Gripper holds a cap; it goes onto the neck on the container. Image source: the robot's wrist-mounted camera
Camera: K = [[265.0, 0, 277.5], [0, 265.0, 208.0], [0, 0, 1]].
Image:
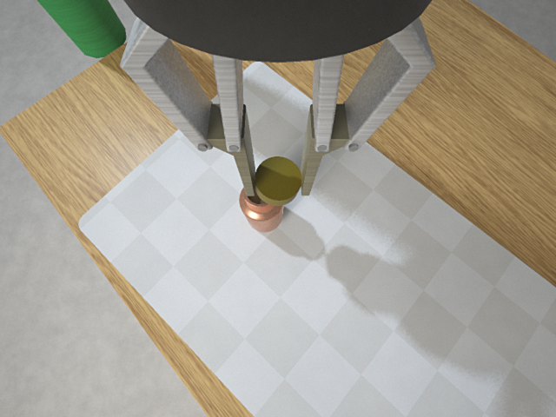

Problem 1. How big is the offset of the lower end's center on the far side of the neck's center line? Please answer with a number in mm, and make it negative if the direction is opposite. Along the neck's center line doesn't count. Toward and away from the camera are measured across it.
-5

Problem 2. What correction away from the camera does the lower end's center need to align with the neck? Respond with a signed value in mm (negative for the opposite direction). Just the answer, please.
5
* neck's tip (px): (259, 191)
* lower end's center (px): (277, 184)
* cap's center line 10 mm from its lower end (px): (278, 179)
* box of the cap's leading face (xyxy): [254, 164, 299, 205]
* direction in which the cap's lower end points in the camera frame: [-0.09, 0.28, 0.96]

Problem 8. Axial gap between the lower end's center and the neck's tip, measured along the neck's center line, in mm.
Can't tell exactly from this far: about 21 to 43 mm. A closer look would help.
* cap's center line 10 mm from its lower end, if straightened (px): (276, 179)
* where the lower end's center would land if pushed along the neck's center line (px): (277, 194)
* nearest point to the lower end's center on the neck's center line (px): (257, 180)
